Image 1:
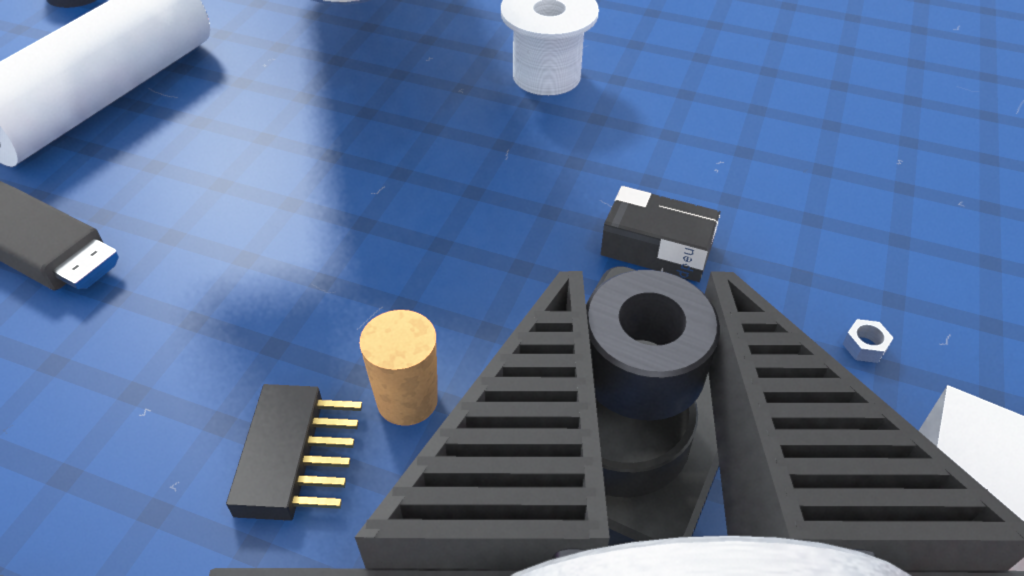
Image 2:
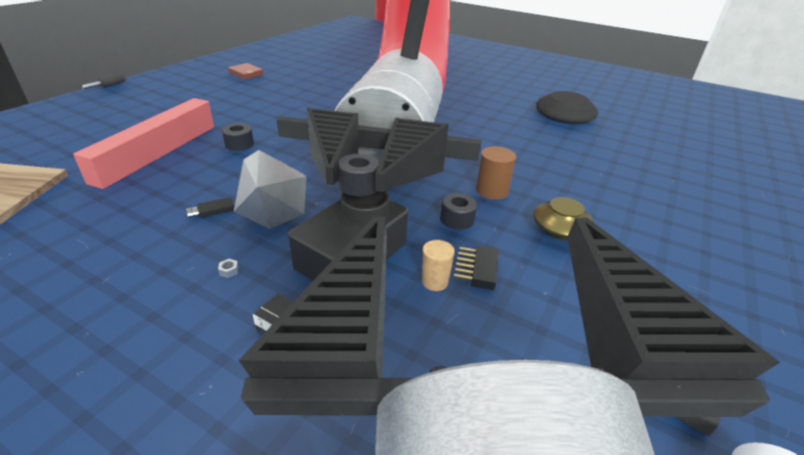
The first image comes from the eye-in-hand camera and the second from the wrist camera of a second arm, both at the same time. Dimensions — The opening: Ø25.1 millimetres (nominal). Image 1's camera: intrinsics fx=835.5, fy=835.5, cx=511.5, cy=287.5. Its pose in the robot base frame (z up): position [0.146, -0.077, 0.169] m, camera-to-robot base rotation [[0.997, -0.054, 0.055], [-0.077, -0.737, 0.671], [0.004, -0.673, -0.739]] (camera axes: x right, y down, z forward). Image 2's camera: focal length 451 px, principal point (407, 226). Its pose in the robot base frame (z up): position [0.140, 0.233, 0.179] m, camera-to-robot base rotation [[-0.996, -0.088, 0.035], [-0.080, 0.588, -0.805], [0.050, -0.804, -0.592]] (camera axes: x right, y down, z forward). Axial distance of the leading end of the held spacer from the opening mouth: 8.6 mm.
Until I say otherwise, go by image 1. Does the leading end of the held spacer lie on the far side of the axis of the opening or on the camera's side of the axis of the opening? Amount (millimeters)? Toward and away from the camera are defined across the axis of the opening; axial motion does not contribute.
Far side, 3.7 mm
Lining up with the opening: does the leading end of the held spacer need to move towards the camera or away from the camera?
Towards
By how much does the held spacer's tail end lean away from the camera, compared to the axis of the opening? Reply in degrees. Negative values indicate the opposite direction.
-3
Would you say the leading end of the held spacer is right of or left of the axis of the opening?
Right
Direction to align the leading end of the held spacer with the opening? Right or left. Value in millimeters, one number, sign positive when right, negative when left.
-2.0
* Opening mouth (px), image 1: (623, 405)
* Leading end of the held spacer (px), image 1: (642, 365)
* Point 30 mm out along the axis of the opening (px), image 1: (642, 302)
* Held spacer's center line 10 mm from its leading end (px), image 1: (649, 333)
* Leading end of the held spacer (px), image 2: (359, 185)
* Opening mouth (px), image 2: (365, 196)
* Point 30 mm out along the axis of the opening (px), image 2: (365, 149)
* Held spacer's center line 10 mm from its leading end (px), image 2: (359, 169)
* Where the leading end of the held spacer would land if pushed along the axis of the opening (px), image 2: (359, 198)
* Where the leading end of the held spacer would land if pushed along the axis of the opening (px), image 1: (637, 392)
